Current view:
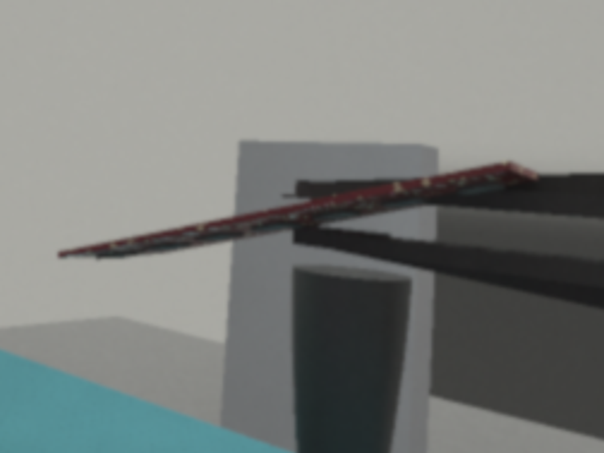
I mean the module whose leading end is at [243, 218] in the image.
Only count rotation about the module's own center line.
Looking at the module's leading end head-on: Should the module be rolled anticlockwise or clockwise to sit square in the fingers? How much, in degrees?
Clockwise, 15 degrees
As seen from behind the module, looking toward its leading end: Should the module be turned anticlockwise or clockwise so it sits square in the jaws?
Anticlockwise
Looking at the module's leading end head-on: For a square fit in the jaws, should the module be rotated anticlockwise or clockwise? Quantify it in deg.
Clockwise, 15 degrees
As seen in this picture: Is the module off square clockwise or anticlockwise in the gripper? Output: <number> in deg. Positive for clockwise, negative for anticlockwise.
-15
